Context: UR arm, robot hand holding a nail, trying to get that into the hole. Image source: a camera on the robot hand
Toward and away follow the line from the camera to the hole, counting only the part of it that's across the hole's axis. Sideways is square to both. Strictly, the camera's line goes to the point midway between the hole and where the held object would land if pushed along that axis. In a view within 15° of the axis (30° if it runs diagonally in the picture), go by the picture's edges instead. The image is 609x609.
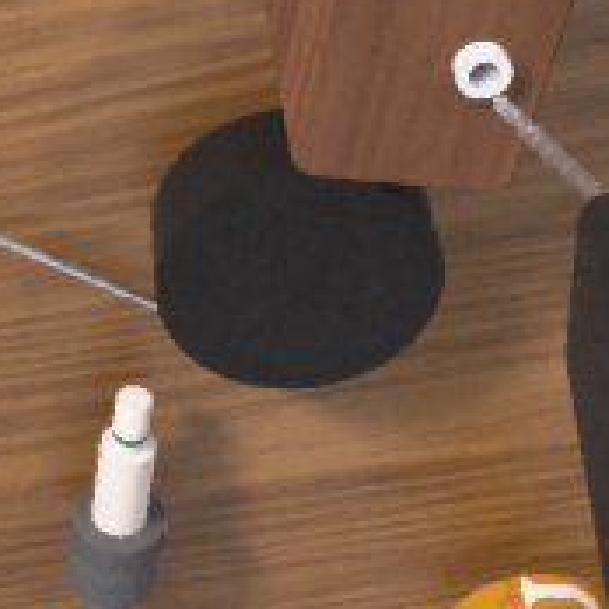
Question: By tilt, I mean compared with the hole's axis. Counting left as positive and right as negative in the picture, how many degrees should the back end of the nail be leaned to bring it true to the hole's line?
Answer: 9.1°
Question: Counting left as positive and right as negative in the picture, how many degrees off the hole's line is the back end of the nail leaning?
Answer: -9.1°
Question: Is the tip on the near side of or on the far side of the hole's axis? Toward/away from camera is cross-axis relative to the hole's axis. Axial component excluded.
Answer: Far side
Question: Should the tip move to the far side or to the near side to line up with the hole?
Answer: Near side
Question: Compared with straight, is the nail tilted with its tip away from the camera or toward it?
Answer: It's tilted with its tip away from the camera.
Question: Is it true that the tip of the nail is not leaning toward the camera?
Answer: Yes
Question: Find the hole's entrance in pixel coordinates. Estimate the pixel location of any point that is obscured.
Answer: (484, 75)
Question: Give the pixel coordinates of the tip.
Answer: (495, 98)
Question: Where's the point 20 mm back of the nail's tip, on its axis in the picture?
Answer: (546, 146)
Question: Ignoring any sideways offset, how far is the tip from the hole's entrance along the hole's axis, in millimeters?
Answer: 2.5 mm
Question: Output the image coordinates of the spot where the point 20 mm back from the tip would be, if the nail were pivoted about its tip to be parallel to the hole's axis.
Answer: (533, 211)
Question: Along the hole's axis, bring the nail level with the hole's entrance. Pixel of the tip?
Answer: (490, 85)
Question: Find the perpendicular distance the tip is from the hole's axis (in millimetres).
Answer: 1.6 mm
